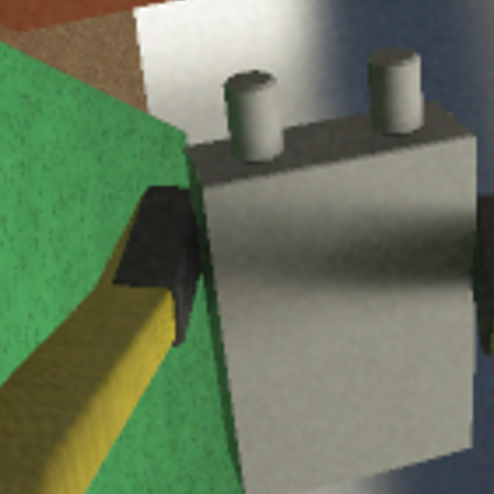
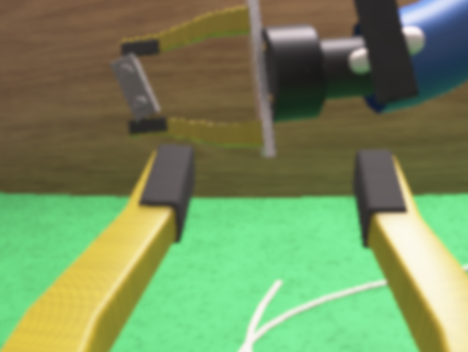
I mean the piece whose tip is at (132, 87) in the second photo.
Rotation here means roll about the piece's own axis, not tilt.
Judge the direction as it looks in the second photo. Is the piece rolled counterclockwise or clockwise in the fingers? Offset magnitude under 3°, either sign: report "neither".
Counterclockwise

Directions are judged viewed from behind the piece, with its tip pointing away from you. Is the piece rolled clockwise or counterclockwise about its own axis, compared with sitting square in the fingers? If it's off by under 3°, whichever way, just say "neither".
Clockwise

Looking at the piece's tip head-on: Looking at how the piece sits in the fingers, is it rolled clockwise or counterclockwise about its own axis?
Counterclockwise
